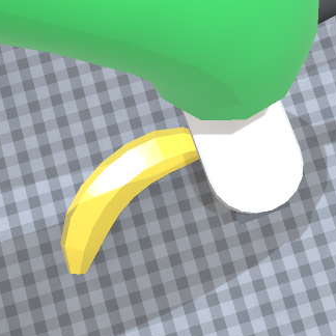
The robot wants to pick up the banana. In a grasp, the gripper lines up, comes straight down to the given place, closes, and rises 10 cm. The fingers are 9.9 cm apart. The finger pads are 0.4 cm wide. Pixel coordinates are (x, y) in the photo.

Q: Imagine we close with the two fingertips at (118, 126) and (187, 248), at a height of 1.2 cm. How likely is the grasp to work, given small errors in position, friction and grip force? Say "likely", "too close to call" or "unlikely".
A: likely
